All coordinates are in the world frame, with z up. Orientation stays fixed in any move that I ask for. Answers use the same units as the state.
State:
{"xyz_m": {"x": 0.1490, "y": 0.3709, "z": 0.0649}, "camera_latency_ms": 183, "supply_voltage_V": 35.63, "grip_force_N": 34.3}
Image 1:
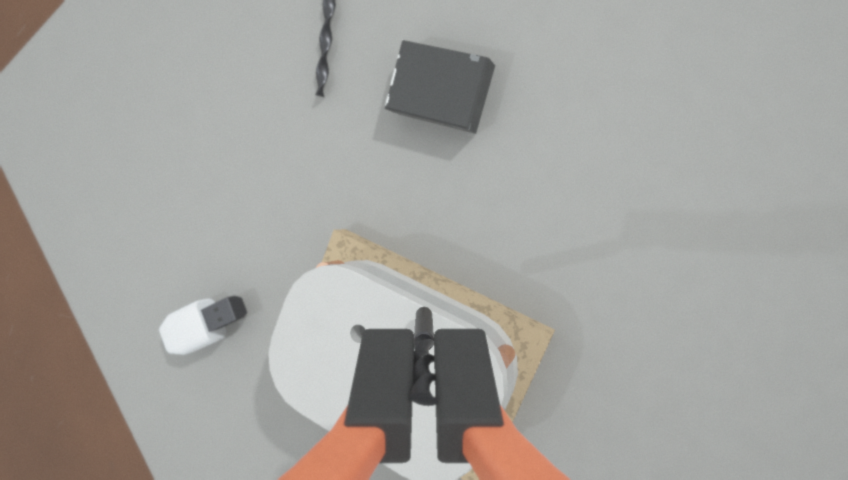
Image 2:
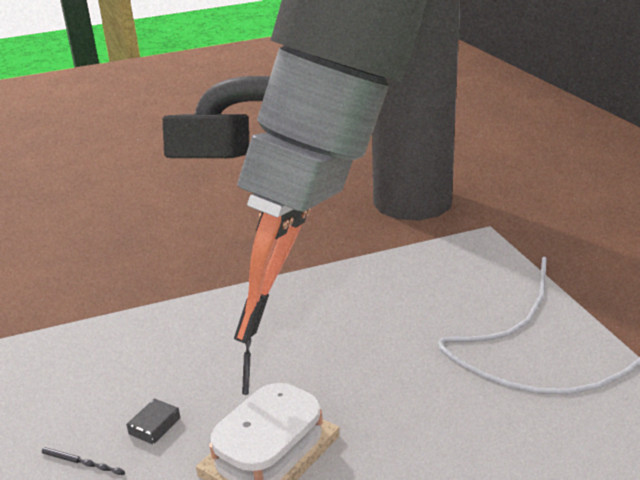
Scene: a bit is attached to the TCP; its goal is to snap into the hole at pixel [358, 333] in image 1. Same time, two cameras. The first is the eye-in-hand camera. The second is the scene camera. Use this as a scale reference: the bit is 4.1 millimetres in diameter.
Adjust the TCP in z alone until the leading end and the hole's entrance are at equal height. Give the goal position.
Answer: {"x": 0.1490, "y": 0.3709, "z": 0.0606}
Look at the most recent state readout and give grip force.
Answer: 34.3 N
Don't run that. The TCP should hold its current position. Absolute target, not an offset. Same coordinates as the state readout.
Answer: {"x": 0.1490, "y": 0.3709, "z": 0.0649}
